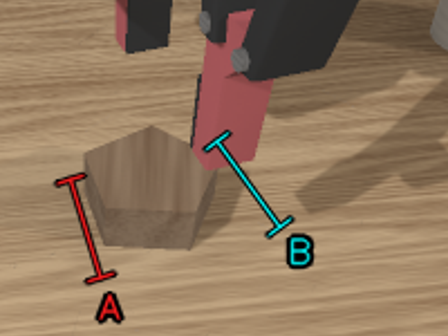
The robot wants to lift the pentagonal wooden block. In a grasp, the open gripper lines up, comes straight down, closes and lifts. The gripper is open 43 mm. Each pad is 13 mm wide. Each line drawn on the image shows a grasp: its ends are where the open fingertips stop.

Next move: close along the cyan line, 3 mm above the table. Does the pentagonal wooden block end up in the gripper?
No
